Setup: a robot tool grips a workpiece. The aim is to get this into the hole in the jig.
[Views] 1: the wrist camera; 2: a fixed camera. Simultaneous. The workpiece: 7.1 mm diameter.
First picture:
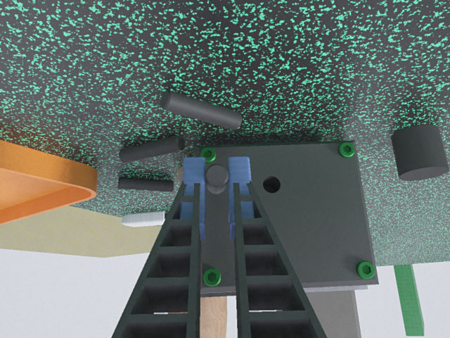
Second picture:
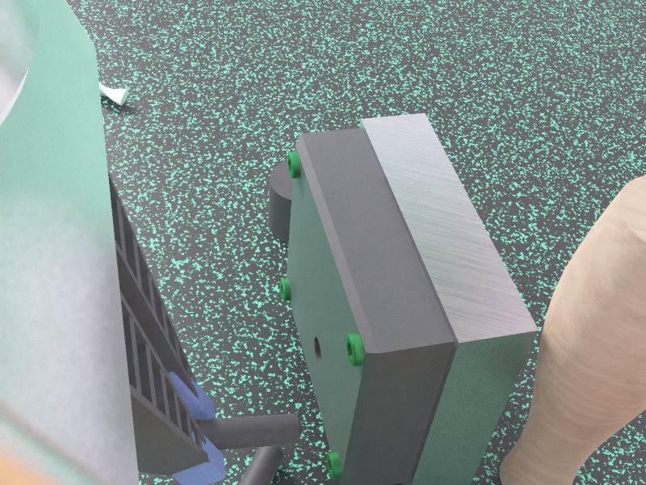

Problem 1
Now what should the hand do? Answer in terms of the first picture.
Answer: Tilt the workpiece's tail end 3° left and 11° away from the camera, pivoting on its tip. Shift the workpiece 21 mm right and 9 mm away from the camera. Then slide it straight in.
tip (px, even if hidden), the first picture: [216, 184]
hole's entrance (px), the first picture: [271, 184]
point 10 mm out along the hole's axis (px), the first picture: [275, 177]
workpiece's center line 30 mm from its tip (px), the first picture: [216, 175]
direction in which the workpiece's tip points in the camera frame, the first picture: [-0.03, 0.12, 0.99]
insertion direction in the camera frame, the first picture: [-0.02, 0.32, 0.95]
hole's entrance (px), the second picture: [317, 350]
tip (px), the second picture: [297, 428]
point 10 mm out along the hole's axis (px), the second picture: [280, 356]
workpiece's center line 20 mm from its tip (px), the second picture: [214, 434]
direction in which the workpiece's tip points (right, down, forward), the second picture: [0.94, 0.01, 0.35]
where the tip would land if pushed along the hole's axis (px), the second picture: [340, 421]
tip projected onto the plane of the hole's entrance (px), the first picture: [216, 192]
